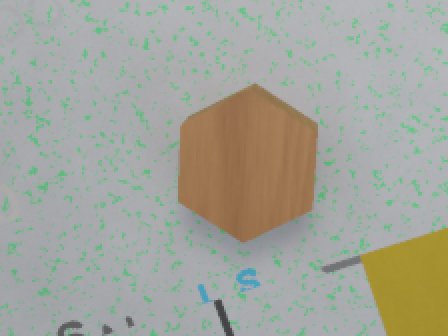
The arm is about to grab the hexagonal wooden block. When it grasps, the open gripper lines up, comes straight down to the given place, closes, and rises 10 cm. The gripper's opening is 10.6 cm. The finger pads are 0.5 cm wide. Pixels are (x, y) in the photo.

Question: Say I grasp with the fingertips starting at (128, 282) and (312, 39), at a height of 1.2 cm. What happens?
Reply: It's held firmly, and lifts cleanly.
